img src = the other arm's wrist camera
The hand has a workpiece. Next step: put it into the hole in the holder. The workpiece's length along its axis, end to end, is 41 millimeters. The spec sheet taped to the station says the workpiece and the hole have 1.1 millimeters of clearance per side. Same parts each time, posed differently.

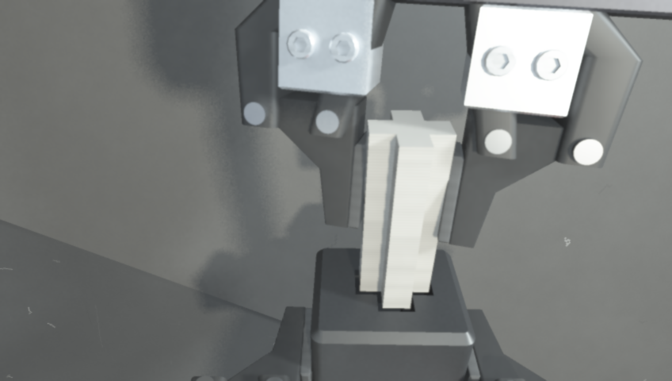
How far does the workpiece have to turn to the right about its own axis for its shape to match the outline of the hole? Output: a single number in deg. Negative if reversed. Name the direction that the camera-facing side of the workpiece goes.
0

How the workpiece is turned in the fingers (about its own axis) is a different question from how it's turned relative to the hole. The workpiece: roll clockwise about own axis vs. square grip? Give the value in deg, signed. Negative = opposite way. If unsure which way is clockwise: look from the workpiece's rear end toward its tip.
-13

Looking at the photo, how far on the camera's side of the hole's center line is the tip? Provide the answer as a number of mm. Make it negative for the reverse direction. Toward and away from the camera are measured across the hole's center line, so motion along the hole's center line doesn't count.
+0.2
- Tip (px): [392, 282]
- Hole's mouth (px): [392, 282]

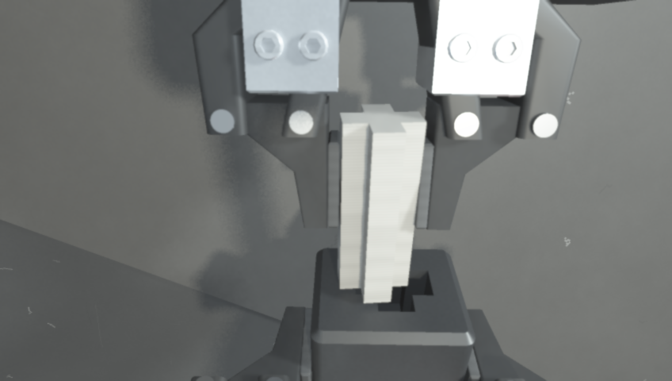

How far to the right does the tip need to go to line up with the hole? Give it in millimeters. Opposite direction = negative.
+5.2

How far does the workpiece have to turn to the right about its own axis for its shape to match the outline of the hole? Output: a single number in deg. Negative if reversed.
-5

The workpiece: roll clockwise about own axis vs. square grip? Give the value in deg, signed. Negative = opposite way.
-5
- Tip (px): [371, 278]
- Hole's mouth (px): [392, 282]

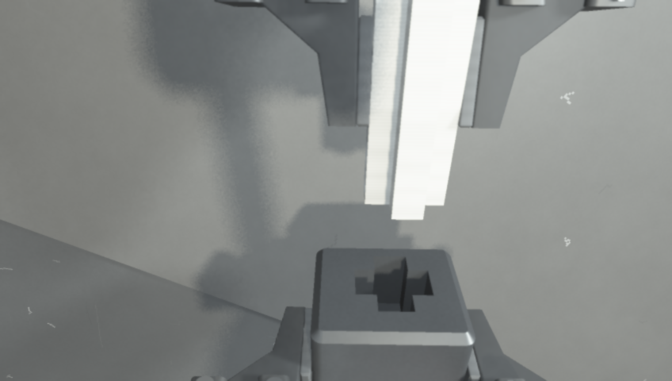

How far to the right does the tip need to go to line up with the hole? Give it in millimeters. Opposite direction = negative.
0.0

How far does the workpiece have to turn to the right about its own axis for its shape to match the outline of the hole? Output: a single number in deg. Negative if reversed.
0

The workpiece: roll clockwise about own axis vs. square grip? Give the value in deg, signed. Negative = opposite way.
0

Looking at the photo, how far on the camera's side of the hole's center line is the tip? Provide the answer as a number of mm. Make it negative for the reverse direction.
0.0
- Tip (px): [402, 196]
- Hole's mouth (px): [392, 282]

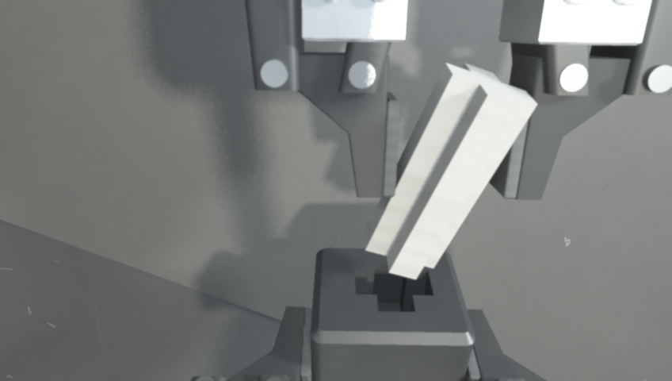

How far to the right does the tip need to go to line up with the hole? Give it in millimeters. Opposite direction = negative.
-0.4

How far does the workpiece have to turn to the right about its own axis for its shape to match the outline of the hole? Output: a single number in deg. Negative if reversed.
0

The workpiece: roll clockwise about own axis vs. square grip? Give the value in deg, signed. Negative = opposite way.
0

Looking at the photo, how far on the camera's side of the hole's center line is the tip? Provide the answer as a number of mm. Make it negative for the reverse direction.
+1.7
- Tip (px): [398, 250]
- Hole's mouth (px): [392, 282]

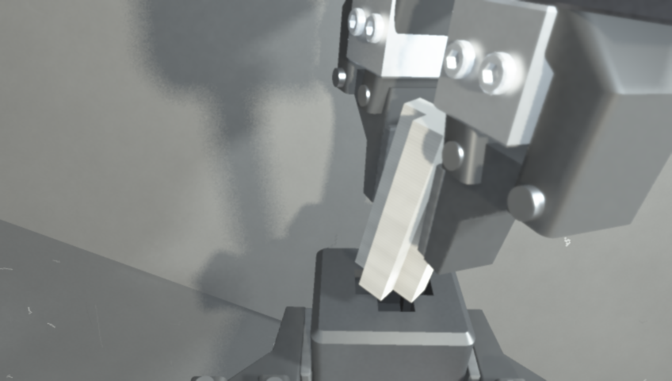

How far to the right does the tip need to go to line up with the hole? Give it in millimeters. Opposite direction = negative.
+1.0

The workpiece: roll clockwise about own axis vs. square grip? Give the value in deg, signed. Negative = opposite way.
-29

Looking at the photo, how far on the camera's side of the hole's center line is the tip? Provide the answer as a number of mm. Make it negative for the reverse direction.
+1.7
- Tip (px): [389, 275]
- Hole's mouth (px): [392, 282]

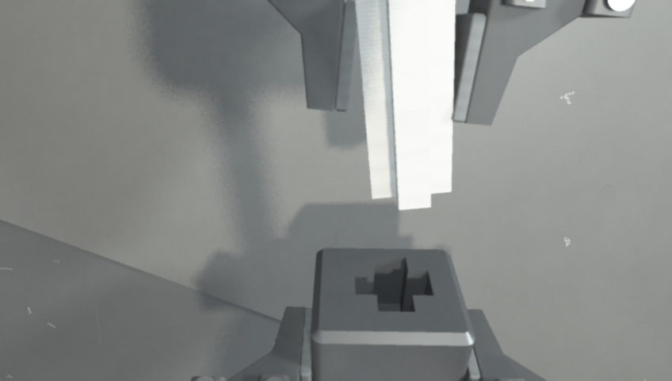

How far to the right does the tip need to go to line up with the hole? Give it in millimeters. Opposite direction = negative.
-1.3

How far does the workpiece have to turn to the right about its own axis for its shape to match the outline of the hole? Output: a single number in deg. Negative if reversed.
0

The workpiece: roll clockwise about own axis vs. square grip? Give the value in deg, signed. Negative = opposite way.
0

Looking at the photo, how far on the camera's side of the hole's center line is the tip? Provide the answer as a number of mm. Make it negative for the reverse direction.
-1.6
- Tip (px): [409, 187]
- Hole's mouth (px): [392, 282]
